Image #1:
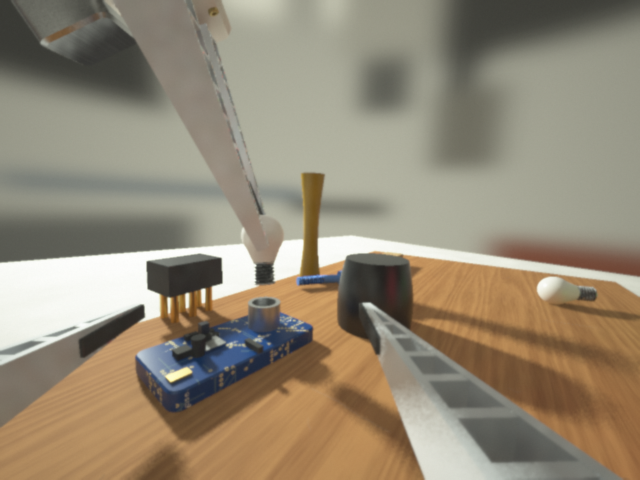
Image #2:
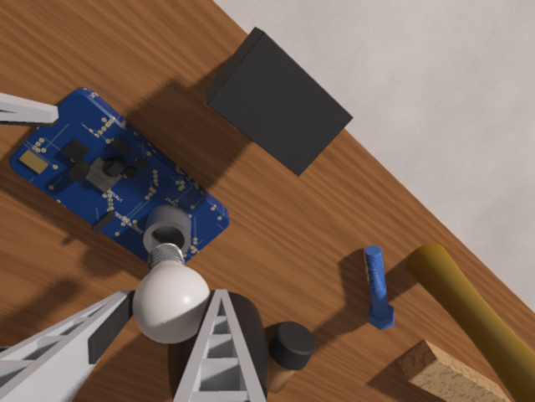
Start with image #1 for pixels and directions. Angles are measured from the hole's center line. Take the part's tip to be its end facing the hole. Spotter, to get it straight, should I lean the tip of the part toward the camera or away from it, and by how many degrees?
Away from the camera, 9°
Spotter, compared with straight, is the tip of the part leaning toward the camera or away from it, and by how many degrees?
Toward the camera, 9°
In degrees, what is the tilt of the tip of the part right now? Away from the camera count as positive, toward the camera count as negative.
-9°
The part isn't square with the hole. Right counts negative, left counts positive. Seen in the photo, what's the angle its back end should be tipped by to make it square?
-3°
